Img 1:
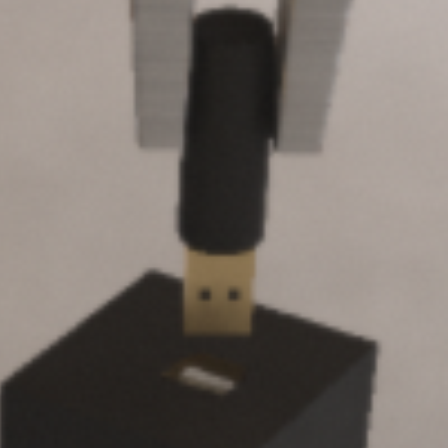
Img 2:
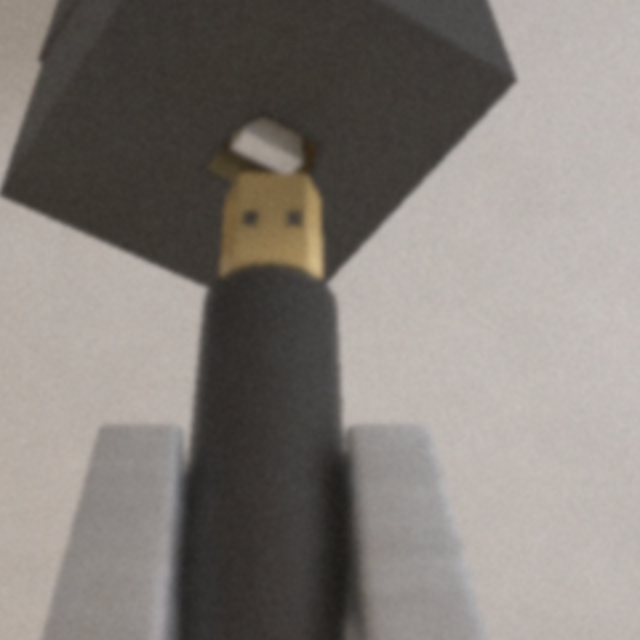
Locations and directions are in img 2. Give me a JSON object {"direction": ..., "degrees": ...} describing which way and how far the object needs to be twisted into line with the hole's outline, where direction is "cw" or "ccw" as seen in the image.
{"direction": "cw", "degrees": 33}
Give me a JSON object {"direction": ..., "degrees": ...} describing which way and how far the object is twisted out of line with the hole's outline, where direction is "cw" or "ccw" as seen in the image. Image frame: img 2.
{"direction": "ccw", "degrees": 33}
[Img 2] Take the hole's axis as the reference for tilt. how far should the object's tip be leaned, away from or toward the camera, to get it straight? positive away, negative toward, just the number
+2°
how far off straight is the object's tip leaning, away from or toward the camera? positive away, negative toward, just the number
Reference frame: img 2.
-2°
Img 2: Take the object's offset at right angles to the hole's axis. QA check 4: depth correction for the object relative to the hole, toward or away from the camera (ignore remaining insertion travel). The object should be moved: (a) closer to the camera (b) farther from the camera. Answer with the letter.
b
